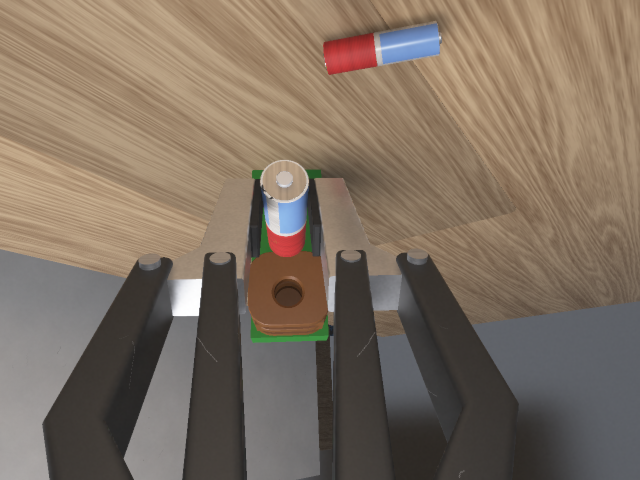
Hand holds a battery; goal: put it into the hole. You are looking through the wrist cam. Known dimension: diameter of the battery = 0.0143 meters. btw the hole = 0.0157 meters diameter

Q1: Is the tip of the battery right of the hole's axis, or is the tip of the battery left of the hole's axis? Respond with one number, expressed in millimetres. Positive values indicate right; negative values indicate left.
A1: -0.1

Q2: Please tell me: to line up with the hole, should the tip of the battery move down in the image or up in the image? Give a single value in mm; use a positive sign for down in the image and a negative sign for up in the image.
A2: -0.6

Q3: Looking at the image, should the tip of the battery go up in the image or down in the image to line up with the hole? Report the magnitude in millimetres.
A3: Up, 0.6 mm

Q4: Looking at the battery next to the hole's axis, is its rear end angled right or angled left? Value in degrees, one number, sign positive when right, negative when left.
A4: -0.3

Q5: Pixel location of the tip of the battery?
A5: [286, 240]

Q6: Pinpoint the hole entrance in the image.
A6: [288, 291]

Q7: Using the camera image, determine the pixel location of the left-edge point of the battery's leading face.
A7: [268, 239]

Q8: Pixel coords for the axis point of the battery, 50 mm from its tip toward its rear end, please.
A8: [284, 180]

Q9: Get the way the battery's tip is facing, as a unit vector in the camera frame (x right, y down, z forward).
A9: [-0.05, 0.35, 0.94]

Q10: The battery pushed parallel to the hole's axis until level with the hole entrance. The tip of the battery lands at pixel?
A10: [288, 292]

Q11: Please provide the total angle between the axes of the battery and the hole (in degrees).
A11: 0.3 deg
